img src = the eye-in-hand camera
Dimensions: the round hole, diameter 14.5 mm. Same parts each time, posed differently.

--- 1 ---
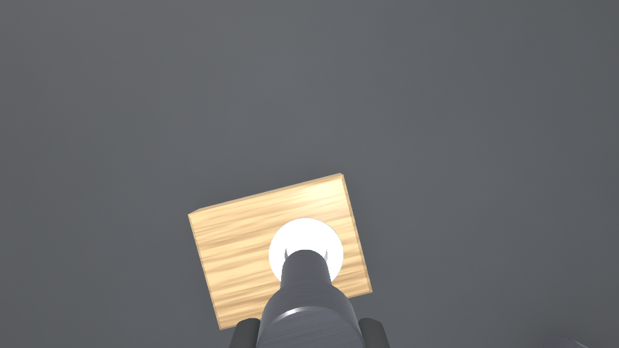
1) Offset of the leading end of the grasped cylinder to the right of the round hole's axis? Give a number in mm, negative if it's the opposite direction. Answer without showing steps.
-0.1
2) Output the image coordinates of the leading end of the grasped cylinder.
[305, 271]
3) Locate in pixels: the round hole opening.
[306, 255]
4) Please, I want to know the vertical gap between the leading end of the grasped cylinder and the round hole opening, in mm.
10.6 mm

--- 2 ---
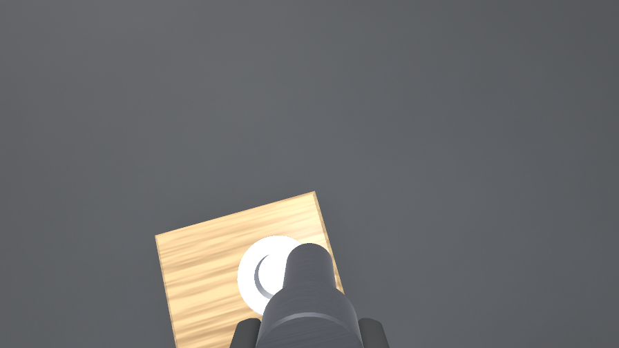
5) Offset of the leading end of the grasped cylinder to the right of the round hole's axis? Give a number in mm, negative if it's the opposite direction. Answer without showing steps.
10.1
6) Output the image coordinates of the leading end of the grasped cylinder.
[309, 265]
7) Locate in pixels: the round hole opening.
[277, 276]
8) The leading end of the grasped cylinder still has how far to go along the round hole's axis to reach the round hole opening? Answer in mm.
Can't tell exactly from nearly end-on: roughly 0 to 12 mm. A side view would settle it.

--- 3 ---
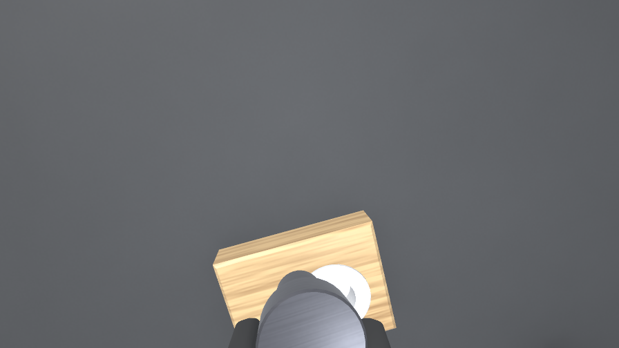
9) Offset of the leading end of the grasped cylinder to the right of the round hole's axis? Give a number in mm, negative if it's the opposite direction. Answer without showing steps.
-10.6
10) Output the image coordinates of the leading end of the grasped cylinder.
[299, 294]
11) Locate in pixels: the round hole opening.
[334, 300]
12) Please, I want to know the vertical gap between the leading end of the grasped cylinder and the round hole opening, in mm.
9.3 mm

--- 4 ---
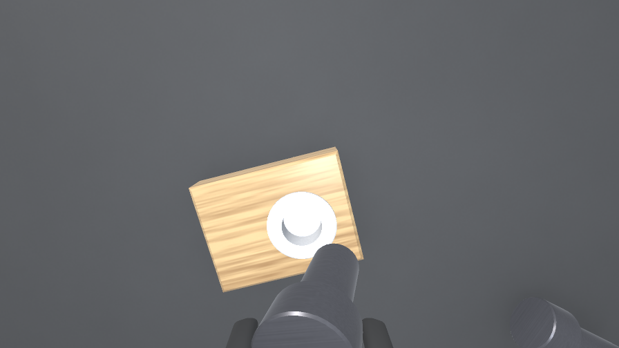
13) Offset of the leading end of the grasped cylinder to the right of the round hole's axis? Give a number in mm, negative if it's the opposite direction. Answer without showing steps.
10.2
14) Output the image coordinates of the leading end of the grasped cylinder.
[335, 265]
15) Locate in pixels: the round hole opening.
[301, 226]
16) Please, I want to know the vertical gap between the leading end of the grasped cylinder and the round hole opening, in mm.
19.9 mm

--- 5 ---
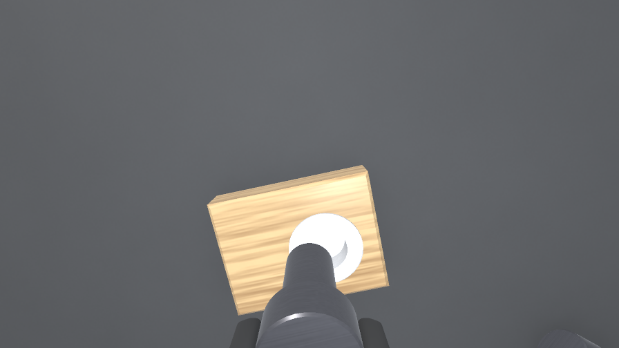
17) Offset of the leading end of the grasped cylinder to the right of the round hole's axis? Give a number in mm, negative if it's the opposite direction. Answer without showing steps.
-5.5
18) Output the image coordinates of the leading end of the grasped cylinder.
[309, 265]
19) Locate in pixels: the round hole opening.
[326, 250]
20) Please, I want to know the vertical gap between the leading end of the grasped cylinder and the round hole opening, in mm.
11.0 mm

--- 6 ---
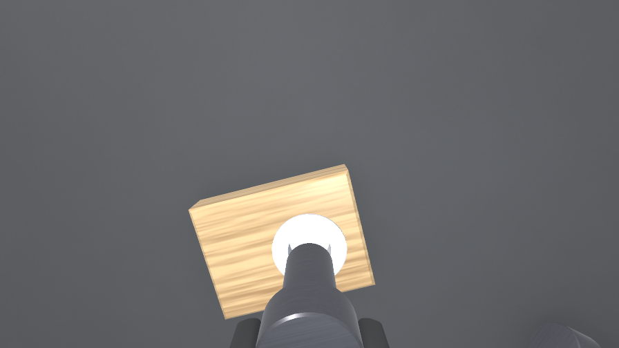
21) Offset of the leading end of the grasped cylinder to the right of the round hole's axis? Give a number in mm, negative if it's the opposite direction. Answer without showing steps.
0.0
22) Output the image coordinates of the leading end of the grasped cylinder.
[309, 265]
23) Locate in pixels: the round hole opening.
[309, 251]
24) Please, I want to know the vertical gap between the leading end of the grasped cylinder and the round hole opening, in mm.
10.2 mm

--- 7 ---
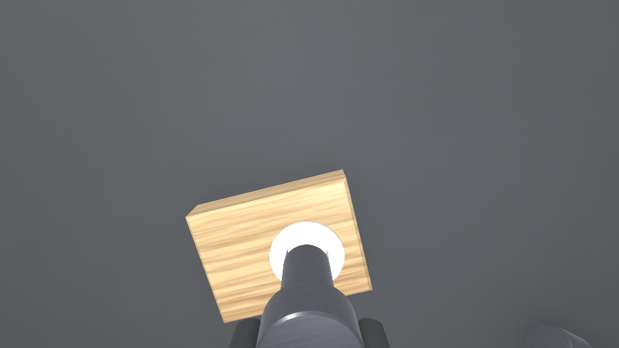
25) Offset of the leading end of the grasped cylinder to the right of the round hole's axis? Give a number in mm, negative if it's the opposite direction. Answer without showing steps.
-0.1
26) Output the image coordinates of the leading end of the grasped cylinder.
[306, 266]
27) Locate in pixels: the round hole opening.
[307, 258]
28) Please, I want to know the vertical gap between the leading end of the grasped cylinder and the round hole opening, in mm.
9.8 mm
